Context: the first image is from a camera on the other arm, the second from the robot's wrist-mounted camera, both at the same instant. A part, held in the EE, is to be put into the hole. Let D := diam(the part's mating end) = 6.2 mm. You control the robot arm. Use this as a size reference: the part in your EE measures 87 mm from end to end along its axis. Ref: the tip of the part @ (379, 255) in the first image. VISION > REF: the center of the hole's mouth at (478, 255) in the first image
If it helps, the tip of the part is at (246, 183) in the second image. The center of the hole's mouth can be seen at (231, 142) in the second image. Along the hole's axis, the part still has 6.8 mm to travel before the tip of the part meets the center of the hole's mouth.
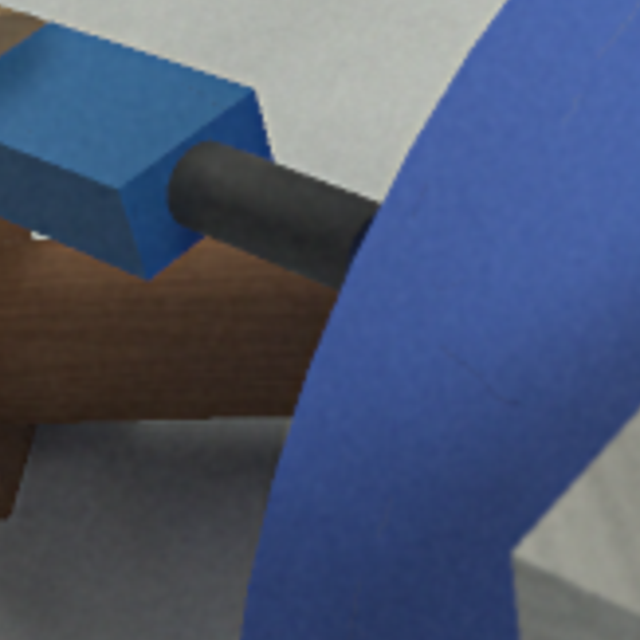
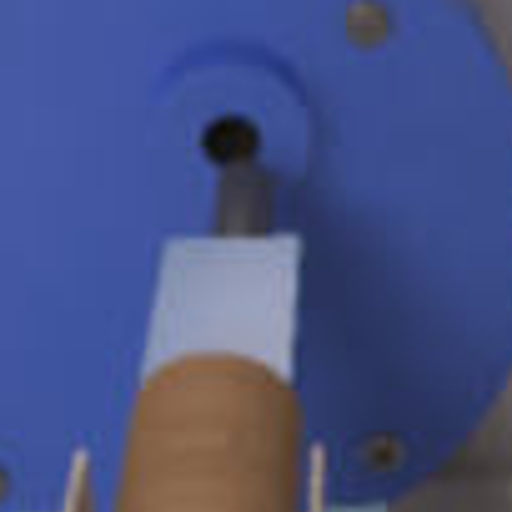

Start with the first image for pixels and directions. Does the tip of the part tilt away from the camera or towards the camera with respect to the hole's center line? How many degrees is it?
towards, 7°

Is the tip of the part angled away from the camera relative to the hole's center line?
no
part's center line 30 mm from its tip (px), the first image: (75, 136)
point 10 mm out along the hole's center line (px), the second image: (232, 182)
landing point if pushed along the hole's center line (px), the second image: (245, 156)
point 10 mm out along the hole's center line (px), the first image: (348, 205)

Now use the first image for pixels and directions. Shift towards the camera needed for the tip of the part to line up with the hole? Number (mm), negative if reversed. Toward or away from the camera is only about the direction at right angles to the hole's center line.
0.4
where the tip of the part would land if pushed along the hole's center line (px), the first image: (466, 290)

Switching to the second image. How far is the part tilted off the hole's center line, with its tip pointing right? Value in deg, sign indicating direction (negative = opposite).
5

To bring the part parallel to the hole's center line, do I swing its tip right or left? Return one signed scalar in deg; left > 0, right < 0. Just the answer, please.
5
